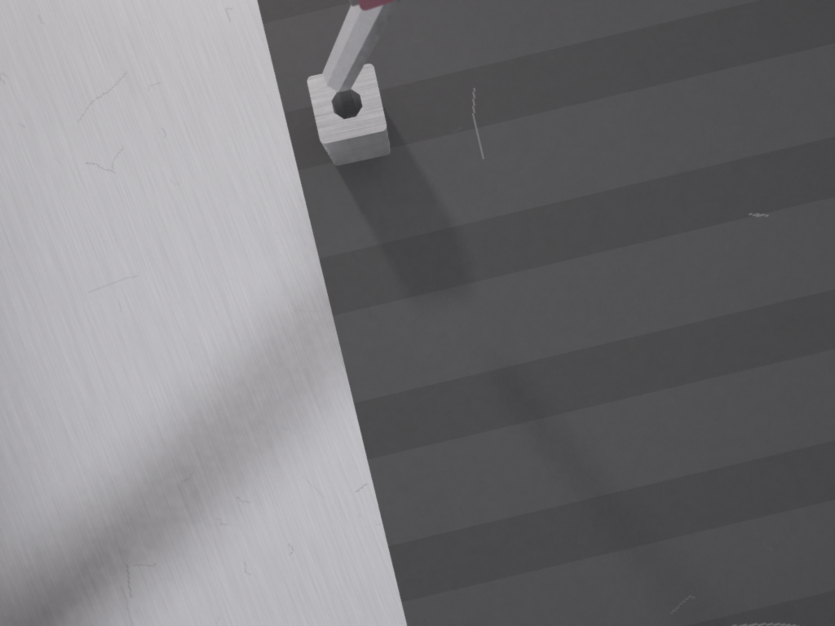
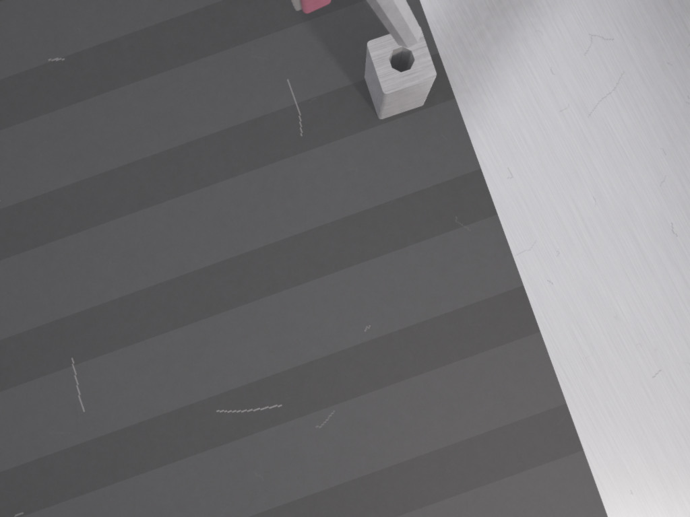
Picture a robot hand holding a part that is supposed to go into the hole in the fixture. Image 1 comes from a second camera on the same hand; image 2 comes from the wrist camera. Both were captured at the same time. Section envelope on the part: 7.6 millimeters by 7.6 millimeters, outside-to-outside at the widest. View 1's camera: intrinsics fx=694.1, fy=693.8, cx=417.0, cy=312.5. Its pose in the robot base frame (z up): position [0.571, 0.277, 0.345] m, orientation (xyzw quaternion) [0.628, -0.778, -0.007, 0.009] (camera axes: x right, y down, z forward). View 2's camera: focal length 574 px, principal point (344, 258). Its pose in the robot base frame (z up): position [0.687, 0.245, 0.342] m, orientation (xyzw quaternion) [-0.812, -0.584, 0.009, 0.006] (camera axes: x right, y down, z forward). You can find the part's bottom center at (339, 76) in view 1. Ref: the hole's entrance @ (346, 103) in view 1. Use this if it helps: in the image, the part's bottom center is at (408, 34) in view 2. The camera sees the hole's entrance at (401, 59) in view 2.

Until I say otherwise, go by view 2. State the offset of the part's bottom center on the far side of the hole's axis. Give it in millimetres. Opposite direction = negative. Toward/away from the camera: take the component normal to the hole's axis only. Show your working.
View 2: bottom at (408, 34), hole at (401, 59)
View 1: bottom at (339, 76), hole at (346, 103)
Let g be the gap along the axis, d the offset away from view 2's camera, and s the offset to the right in view 2
s ≈ -0.1 mm
In view 2 it looks 7.2 mm out along the axis: 0.36 g + 0.93 d = 7.2
In view 1 it looks 6.5 mm out along the axis: 0.28 g - 0.74 d + 0.61 s = 6.5
Solving: g = 21.7 mm, d = -0.7 mm
Answer: -0.7
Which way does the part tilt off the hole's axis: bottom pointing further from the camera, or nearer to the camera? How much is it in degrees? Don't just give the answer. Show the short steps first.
Bottom at (408, 34)
20 mm back along its center line: (394, 11)
If it were straight, that would be at (416, 1)
The difference has a component of 12.8 px nearer to the camera
At about 3.85 px/mm, that's 12.8 / 3.85 = 3.3 mm
Its back end leans asin(3.3 / 20) = 9° that way, so its bottom points further from the camera
Answer: Further, 9 deg
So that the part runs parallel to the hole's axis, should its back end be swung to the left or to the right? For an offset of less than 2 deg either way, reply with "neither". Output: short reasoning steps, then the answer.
Bottom at (408, 34)
20 mm back along its center line: (394, 11)
If it were straight, that would be at (416, 1)
The difference has a component of 18.9 px to the left
At about 3.88 px/mm, that's 18.9 / 3.88 = 4.9 mm
Its back end leans asin(4.9 / 20) = 14° that way, so its bottom points to the right
Answer: Right
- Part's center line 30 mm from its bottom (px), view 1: (366, 19)
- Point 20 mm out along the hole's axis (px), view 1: (338, 80)
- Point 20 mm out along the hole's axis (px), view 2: (408, 34)
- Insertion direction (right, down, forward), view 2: [0.01, 0.02, 1.00]
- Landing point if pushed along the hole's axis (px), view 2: (401, 61)
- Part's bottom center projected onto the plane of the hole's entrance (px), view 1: (347, 101)
